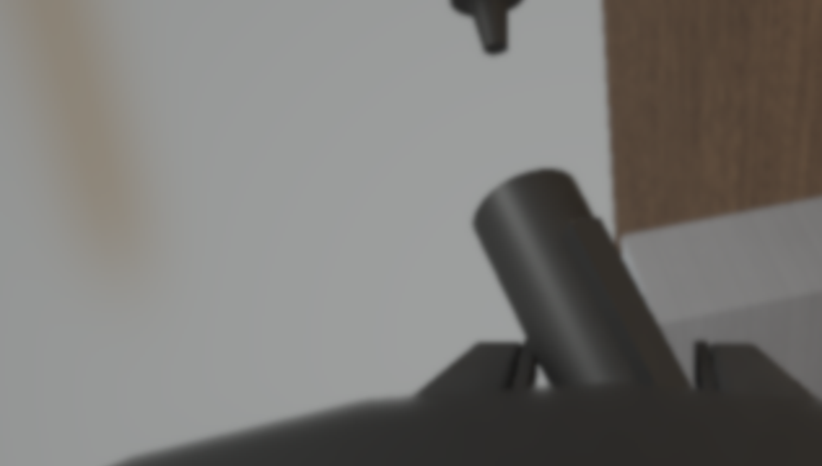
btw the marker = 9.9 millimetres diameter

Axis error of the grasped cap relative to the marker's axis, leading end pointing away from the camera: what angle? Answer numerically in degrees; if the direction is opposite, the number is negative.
13

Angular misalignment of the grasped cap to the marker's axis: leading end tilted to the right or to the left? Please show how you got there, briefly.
Leading end at (524, 204)
20 mm back along its center line: (594, 342)
If it were straight, that would be at (551, 368)
The difference has a component of 46.4 px to the right
At about 8.89 px/mm, that's 46.4 / 8.89 = 5.2 mm
Its back end leans asin(5.2 / 20) = 15° that way, so its leading end points to the left
Final answer: left

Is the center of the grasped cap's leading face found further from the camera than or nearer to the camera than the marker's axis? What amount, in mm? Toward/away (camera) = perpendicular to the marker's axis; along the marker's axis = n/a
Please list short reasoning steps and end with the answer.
Leading end at (524, 204), marker at (496, 49)
Gap along the axis ≈ 17.5 mm
Pushed straight on, it lands at (502, 69)
Its miss has a component of 20.7 px further from the camera
Scale that way ≈ 3.88 px/mm
Offset = 20.7 / 3.88 = 5.3 mm
Final answer: 5.3 mm further

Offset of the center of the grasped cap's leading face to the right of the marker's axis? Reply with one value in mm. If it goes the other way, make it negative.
0.3
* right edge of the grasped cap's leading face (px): (575, 184)
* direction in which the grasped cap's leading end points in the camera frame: [-0.41, -0.81, 0.41]
